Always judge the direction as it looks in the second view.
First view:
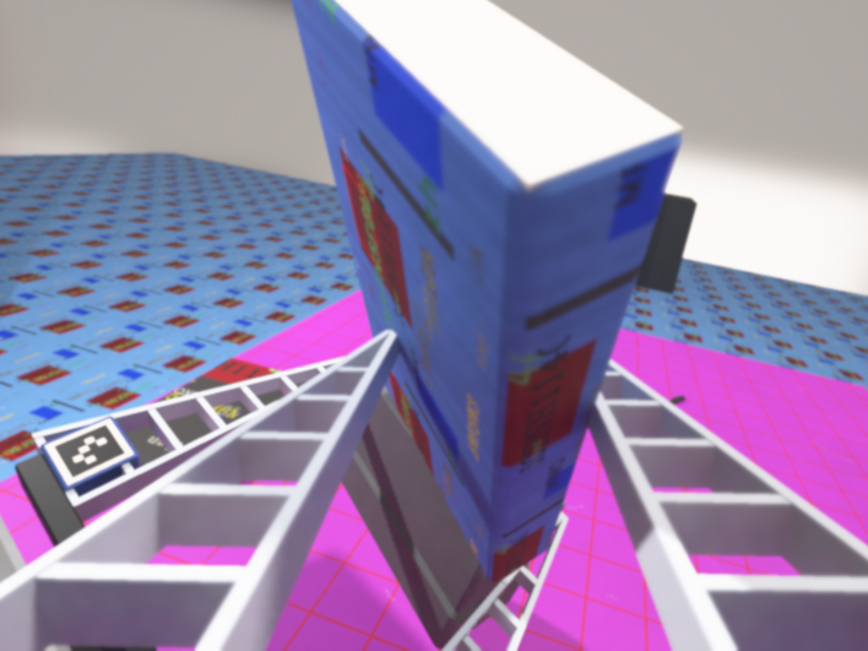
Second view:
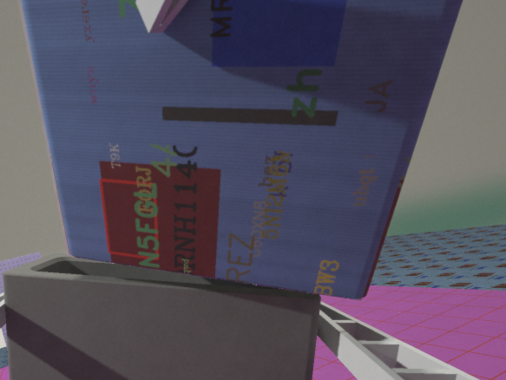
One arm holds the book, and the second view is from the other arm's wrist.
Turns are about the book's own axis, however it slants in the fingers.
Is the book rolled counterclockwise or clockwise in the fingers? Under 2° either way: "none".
counterclockwise
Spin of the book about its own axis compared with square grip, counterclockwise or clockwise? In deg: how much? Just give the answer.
31° counterclockwise
